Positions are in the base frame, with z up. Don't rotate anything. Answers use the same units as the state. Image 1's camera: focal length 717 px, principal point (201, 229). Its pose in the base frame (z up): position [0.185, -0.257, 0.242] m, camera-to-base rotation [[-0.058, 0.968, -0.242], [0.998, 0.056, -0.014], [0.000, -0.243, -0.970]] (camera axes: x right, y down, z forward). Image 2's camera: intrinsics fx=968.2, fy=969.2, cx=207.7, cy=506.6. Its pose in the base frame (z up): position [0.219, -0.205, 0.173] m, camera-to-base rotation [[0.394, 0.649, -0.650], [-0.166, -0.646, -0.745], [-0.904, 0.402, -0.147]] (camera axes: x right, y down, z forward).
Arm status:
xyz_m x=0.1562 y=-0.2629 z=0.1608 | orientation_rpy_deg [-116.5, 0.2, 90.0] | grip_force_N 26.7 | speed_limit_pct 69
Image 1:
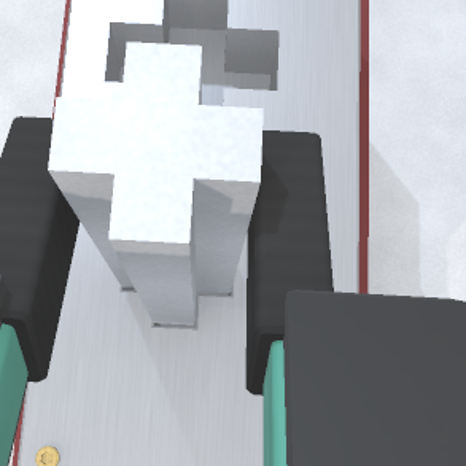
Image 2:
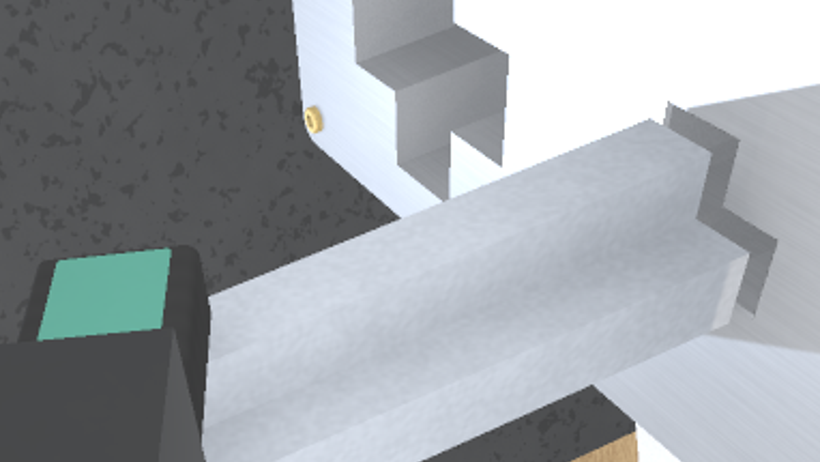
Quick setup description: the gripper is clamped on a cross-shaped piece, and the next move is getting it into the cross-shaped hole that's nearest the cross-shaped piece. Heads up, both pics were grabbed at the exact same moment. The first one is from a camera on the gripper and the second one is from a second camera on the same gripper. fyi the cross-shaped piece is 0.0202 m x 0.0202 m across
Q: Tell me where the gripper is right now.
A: x=0.1562 y=-0.2629 z=0.1608
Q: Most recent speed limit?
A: 69%
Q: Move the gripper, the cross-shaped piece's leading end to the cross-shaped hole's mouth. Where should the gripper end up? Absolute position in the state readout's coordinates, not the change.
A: x=0.1562 y=-0.2628 z=0.1586
